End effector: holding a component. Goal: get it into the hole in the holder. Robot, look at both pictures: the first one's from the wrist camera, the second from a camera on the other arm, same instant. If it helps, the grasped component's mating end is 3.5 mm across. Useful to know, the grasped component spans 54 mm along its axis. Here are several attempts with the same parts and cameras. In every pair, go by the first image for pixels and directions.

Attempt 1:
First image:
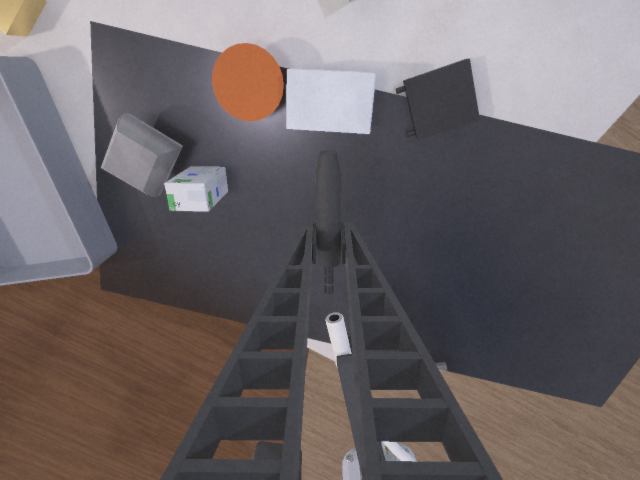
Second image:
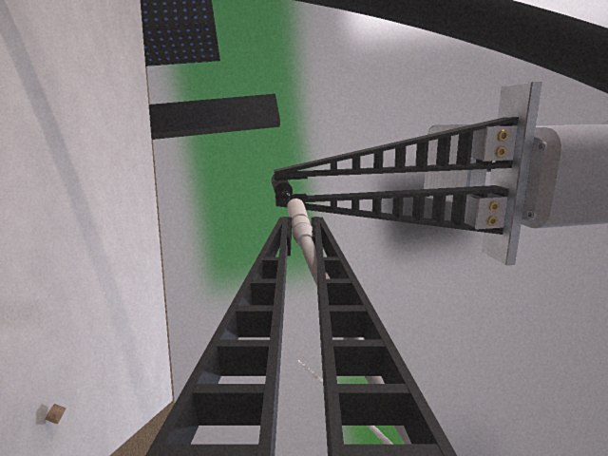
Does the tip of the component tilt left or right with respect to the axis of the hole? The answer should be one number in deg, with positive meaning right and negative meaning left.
-11
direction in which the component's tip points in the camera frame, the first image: [0.02, 0.89, 0.46]

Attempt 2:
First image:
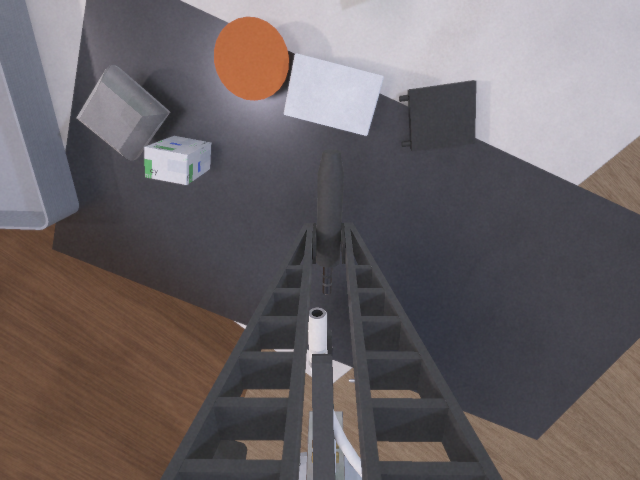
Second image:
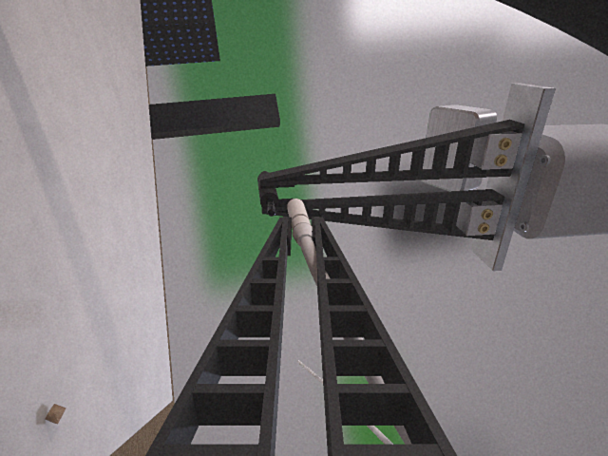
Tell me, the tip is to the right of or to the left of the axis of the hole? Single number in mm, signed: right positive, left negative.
+4
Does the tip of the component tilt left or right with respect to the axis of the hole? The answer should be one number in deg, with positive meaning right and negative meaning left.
-2
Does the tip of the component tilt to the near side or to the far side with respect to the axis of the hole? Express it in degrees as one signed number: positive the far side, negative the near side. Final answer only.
-1
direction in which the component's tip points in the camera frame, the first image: [-0.02, 0.89, 0.45]

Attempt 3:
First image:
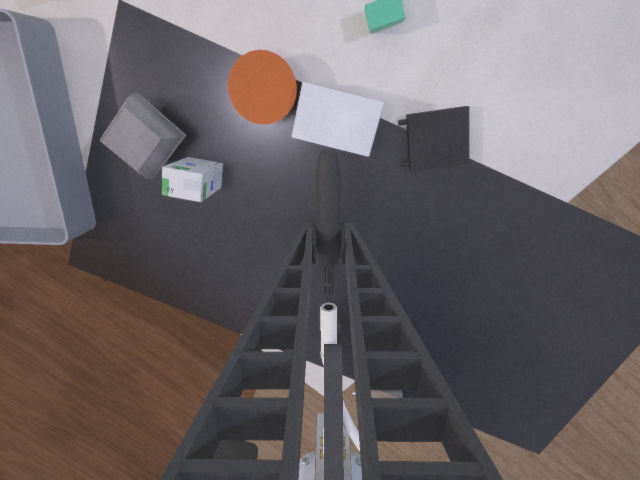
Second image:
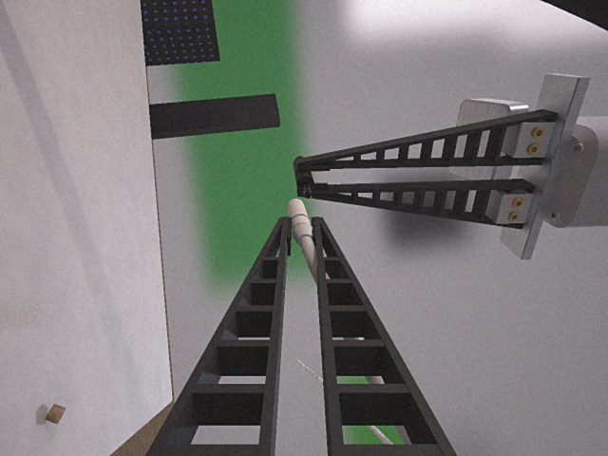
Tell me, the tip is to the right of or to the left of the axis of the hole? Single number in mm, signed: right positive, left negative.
0
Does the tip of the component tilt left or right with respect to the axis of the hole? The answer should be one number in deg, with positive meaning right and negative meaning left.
0
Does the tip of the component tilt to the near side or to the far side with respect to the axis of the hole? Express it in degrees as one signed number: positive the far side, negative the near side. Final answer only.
+3
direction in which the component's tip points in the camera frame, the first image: [0.02, 0.89, 0.46]

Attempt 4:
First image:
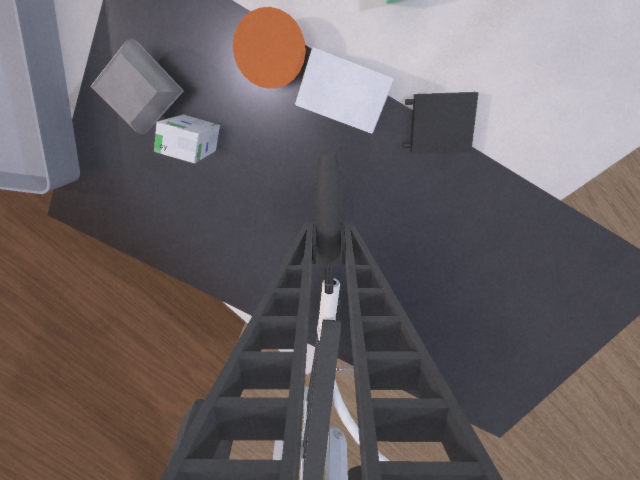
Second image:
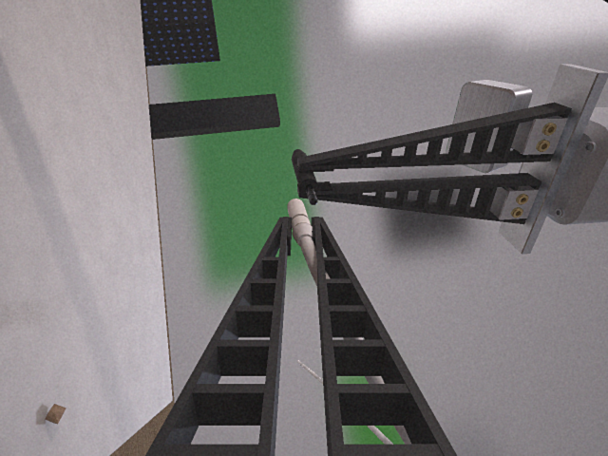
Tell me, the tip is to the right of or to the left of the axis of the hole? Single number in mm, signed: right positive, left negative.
0
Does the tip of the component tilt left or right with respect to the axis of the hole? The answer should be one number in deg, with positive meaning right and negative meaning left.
+6
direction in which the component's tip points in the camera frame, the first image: [0.02, 0.89, 0.46]
